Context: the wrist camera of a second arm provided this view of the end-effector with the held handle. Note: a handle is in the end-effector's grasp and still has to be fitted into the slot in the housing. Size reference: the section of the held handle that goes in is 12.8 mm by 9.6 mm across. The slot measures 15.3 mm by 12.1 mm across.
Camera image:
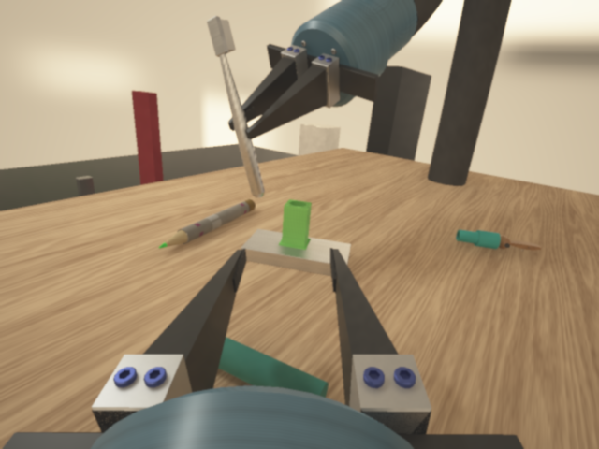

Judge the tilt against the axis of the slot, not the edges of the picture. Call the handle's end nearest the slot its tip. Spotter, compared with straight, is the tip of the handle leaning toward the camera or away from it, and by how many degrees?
Toward the camera, 5°

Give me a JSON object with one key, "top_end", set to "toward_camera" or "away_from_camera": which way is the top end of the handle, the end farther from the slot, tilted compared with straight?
{"top_end": "away_from_camera"}

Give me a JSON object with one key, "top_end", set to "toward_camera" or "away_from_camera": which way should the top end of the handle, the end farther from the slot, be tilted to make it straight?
{"top_end": "toward_camera"}

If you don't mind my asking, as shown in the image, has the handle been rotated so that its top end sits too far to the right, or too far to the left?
Its top end sits 17° too far to the left.

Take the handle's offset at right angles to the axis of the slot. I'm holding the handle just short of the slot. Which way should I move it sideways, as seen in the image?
Right.

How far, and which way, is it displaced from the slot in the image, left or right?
34 mm left
